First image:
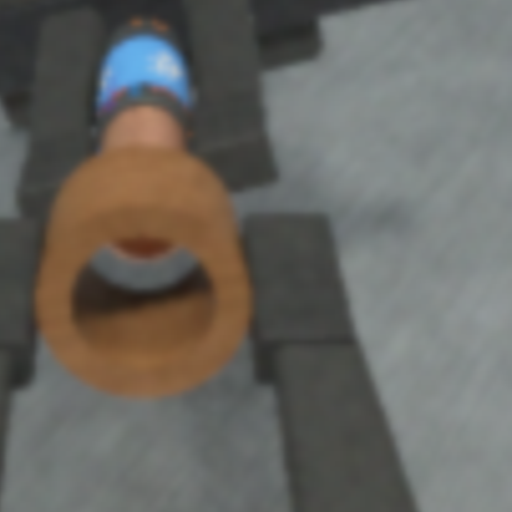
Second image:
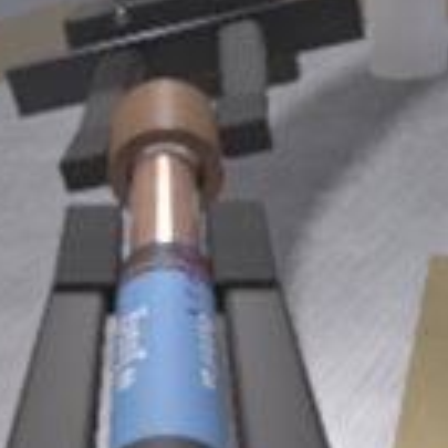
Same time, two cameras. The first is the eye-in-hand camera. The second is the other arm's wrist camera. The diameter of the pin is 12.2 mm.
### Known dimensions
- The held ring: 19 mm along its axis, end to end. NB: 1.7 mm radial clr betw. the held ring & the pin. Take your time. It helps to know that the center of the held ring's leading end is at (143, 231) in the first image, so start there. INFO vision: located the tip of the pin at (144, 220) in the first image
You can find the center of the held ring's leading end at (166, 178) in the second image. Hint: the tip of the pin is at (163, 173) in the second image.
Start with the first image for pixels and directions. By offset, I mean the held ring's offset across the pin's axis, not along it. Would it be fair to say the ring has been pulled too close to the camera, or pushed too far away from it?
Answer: pushed
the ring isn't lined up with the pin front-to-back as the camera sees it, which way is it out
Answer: back, away from the camera
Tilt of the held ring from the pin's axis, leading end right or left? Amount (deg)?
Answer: 0°
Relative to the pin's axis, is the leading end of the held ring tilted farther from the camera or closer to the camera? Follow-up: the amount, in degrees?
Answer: 0°
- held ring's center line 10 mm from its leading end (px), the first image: (143, 266)
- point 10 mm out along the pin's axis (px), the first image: (144, 255)
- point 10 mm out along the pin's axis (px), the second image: (163, 144)
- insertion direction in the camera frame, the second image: [0.01, 0.52, -0.85]
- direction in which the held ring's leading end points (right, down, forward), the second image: [0.01, 0.52, -0.85]
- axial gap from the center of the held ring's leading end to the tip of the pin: 0.2 mm
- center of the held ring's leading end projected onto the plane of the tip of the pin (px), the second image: (166, 178)
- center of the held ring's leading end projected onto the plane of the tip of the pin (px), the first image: (143, 230)
